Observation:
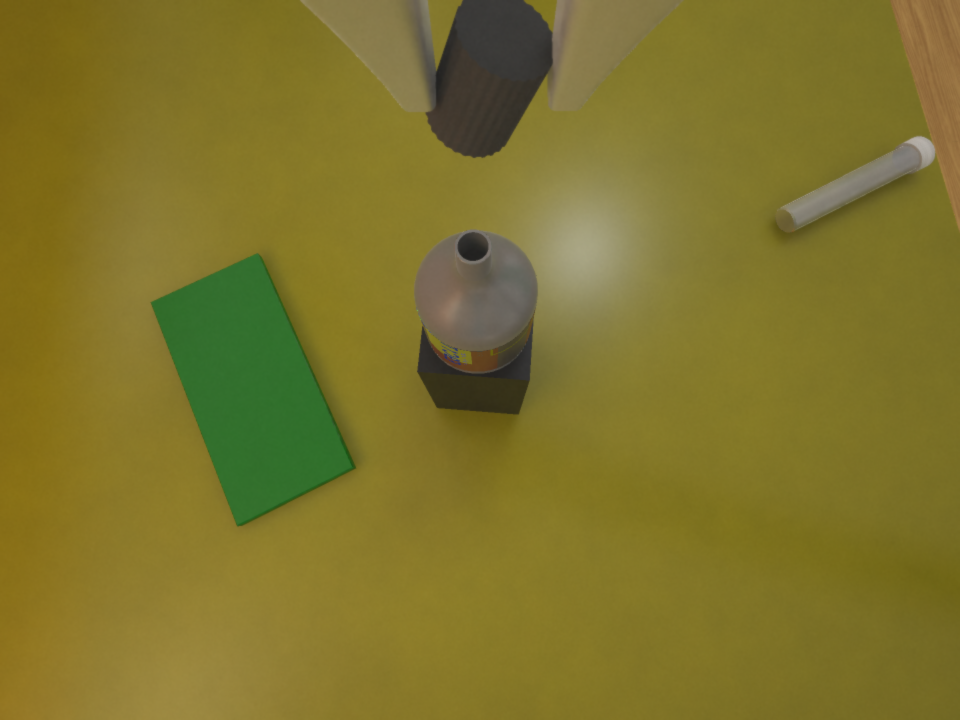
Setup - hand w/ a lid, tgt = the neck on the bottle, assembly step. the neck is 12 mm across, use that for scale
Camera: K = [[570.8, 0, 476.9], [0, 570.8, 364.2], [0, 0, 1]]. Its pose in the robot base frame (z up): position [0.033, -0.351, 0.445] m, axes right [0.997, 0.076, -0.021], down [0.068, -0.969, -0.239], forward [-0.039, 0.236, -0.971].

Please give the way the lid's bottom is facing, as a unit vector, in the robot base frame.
[-0.32, -0.05, -0.95]
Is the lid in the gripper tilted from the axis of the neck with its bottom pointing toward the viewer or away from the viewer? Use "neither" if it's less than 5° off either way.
neither
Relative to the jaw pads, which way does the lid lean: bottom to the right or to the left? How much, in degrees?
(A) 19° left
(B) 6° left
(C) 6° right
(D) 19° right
A
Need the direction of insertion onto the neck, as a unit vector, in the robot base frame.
[0.00, 0.00, -1.00]
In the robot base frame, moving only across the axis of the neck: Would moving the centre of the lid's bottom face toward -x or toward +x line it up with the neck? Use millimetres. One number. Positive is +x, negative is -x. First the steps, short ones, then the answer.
Move to the right ≈ -0.9 mm, along [0.99, 0.13, 0.00]
Move away from the viewer ≈ 0.1 mm, along [-0.13, 0.99, 0.00]
x: -0.9 × 0.99 + 0.1 × -0.13 = -0.9 mm
Answer: -0.9
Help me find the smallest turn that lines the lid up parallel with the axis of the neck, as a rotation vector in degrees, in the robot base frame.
[3, -19, 0]
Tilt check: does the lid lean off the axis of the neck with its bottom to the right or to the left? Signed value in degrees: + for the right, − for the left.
-19
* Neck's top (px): (473, 246)
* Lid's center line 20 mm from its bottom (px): (502, 44)
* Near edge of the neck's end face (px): (474, 264)
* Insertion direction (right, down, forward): [0.02, 0.24, 0.97]
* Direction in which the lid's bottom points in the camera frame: [-0.31, 0.25, 0.92]
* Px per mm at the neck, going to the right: 3.2
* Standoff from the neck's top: 61.0 mm
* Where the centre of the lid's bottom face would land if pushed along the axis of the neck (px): (476, 246)
